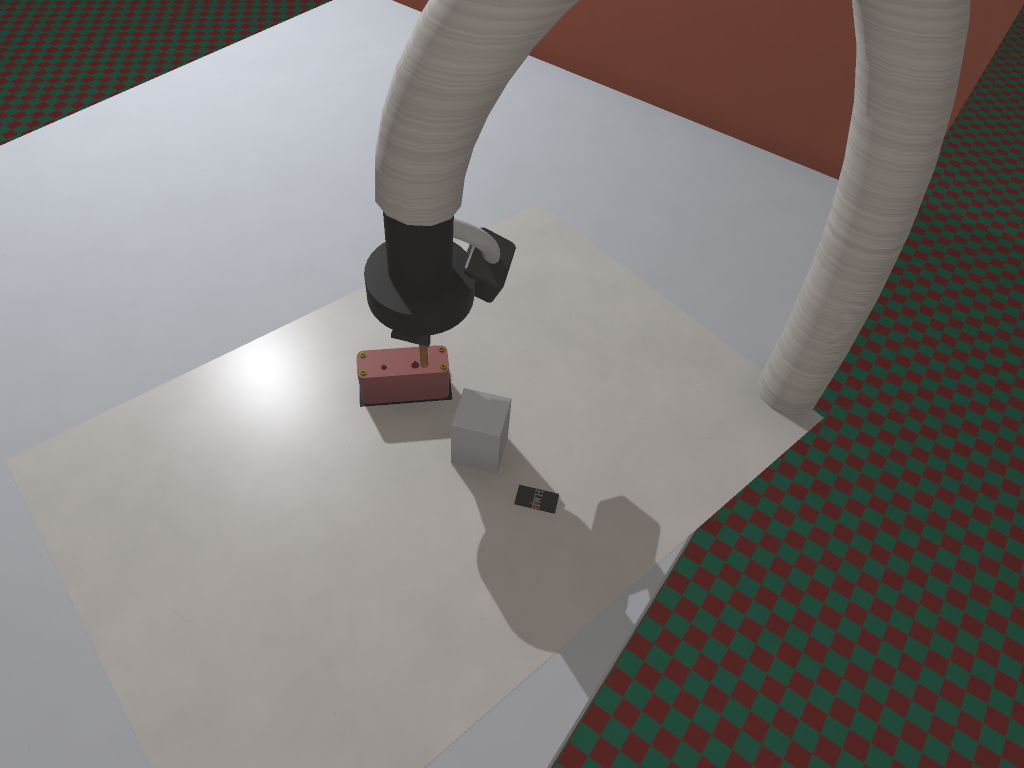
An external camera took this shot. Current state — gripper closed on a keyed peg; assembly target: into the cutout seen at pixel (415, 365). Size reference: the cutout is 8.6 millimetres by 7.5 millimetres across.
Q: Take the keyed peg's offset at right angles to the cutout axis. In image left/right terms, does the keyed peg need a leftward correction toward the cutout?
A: Yes
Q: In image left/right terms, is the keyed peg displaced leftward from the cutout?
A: No
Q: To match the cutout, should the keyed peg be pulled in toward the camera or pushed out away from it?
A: Pushed out
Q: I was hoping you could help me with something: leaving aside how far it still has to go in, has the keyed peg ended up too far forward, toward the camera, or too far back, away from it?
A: forward
